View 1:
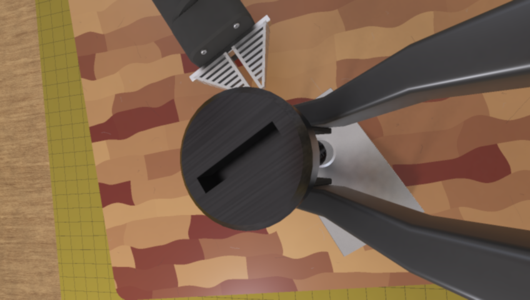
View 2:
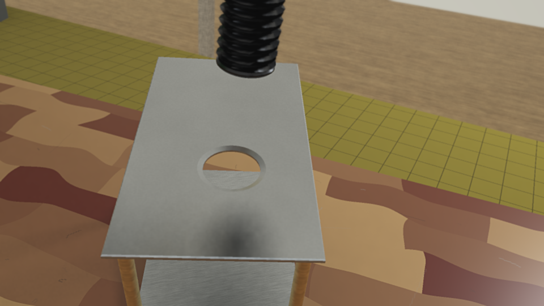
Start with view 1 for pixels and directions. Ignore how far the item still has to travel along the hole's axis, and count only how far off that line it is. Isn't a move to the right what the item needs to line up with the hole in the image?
Yes

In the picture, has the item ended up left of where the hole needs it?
Yes

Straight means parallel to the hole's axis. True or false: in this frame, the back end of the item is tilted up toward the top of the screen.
False

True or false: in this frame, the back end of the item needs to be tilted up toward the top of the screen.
True

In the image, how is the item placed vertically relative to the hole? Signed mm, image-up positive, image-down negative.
-5 mm
